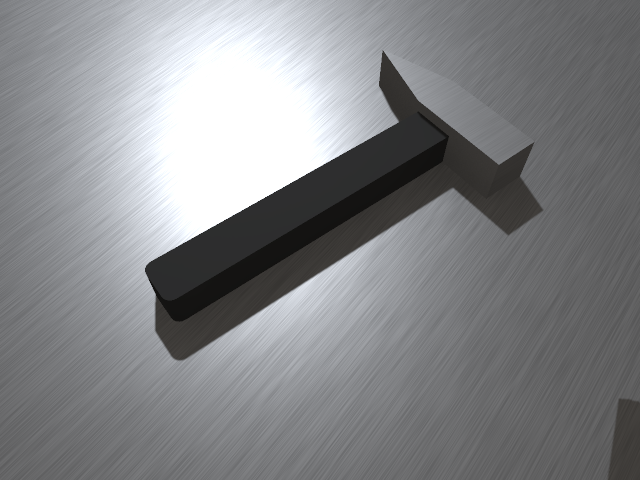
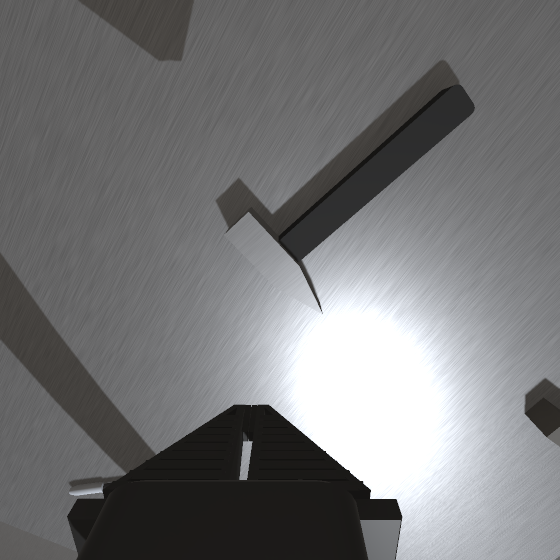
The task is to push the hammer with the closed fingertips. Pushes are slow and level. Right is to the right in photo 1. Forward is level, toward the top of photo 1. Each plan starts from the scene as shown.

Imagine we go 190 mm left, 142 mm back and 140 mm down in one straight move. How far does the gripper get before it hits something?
All the way

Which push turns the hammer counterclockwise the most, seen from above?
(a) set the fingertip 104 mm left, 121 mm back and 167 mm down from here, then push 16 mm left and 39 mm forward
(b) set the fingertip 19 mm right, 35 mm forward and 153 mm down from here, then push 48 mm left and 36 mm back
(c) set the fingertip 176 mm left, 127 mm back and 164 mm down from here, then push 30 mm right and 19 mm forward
(b)

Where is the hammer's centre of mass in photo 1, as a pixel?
(440, 133)

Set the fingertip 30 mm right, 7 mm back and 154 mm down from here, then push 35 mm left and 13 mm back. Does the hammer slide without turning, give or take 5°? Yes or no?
Yes

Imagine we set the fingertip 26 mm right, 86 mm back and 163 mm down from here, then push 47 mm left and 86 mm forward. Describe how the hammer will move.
It slides, and turns counterclockwise by about 30° (seen from above).

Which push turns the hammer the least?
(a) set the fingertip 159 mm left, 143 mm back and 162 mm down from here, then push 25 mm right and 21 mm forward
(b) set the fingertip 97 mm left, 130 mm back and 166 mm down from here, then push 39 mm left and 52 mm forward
(a)
